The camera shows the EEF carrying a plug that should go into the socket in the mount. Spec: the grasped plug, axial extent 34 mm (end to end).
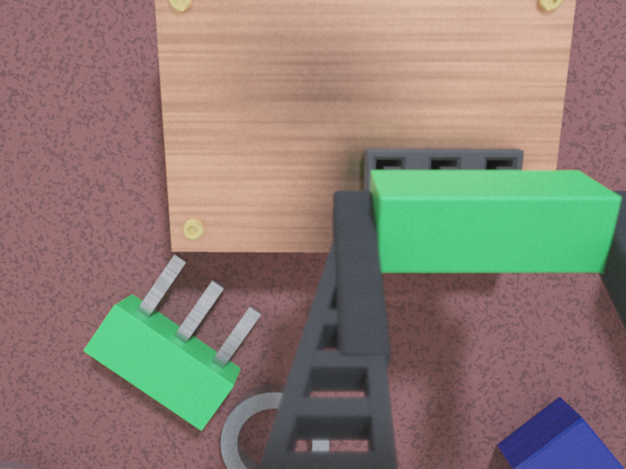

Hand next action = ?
Tilt the plug's tail end 8.2° toward the top of the picture, pivoting on its leading end. Then push it straight in.
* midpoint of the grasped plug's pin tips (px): (447, 174)
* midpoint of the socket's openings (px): (444, 173)
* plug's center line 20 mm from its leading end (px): (472, 207)
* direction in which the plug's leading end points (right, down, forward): [0.00, -0.39, 0.92]
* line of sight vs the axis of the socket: 15.0°

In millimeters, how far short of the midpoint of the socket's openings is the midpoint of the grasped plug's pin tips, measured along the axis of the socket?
Unclear from nearly end-on: roughly 0 to 10 mm. A side view would settle it.
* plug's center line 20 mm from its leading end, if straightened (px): (471, 191)
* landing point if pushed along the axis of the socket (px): (445, 173)
